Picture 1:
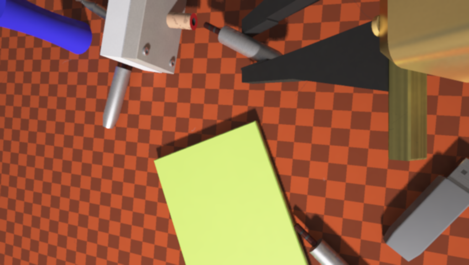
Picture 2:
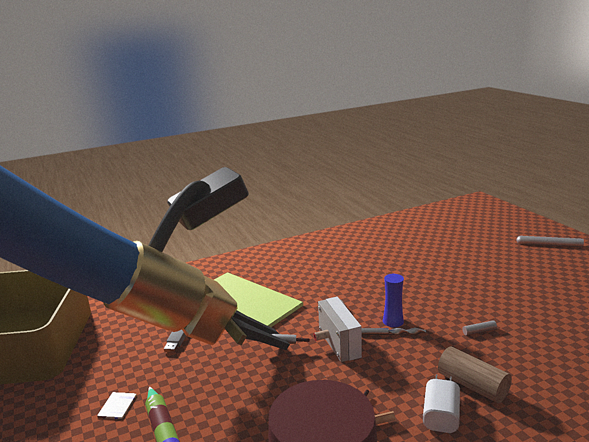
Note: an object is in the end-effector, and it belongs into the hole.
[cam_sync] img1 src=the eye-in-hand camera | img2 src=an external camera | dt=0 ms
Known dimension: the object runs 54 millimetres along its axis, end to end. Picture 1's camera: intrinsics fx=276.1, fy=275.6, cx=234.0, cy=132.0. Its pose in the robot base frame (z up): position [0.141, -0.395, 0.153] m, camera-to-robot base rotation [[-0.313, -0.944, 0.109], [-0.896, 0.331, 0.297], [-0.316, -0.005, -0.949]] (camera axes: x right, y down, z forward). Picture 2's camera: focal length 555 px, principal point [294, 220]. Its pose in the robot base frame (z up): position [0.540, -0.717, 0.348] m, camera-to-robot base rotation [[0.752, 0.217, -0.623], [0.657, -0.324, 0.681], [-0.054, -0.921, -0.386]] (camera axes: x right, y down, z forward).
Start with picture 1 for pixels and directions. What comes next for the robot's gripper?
Swing the object's rear end 17.4 degrees up in the image and 11.4 degrees away from the camera, pivoting on its leading end. Shift the object 1 mm up in the image and 2 mm towards the camera. Then push it straight in.

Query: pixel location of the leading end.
[204, 24]

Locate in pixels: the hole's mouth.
[193, 21]

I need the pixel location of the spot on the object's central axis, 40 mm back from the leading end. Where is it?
[262, 54]

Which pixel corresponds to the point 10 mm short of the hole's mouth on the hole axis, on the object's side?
[209, 23]

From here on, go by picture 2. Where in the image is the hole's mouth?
[314, 336]

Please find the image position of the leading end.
[309, 340]

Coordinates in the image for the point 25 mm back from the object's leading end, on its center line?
[285, 339]

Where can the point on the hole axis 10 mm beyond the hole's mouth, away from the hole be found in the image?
[305, 339]

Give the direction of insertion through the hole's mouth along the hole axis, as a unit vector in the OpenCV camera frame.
[0.95, -0.17, 0.27]

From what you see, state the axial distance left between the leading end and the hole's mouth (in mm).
6 mm

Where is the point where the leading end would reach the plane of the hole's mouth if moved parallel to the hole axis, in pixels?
[314, 338]

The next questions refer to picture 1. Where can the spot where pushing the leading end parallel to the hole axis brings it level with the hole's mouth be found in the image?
[195, 23]
